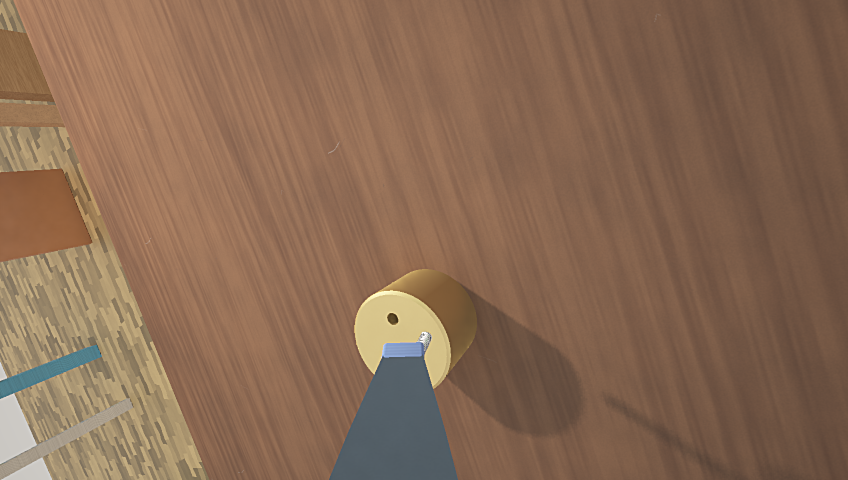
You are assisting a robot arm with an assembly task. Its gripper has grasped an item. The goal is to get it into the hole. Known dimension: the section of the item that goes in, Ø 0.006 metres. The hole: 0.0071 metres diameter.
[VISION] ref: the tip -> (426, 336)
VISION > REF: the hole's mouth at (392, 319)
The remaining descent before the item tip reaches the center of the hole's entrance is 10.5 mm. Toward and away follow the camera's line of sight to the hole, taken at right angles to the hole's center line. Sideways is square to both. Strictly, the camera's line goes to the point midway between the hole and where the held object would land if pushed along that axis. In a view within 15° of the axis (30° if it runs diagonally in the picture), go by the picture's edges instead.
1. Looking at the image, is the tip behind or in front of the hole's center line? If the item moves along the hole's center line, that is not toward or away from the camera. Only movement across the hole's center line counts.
In front

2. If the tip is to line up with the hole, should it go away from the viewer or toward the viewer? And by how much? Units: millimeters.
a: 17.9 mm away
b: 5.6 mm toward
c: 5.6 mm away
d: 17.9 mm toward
a

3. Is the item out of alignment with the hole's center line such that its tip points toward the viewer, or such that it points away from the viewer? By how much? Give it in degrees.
Unclear from this view: somewhere between 5° toward and 26° away. A closer look or another angle would help.

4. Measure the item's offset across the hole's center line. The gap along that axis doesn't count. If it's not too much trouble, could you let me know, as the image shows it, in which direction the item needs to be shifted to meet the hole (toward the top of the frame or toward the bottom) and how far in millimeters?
Toward the top of the frame, 18.1 mm

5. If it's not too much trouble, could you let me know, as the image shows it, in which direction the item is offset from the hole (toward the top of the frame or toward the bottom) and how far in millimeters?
Toward the bottom of the frame, 18.1 mm

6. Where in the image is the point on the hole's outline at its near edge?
(396, 315)

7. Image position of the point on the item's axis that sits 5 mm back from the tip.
(423, 341)

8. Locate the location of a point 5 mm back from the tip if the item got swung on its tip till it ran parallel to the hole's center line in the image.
(421, 341)

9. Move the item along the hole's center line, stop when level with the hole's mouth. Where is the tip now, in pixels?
(435, 328)

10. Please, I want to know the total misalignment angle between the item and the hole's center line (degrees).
13°
